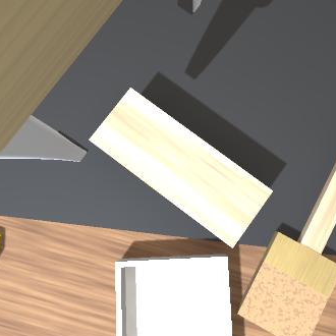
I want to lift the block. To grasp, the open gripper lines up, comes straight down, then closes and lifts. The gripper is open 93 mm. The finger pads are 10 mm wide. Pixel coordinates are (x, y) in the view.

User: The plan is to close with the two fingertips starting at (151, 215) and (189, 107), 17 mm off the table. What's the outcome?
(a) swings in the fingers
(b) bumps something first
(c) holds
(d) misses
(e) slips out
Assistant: c
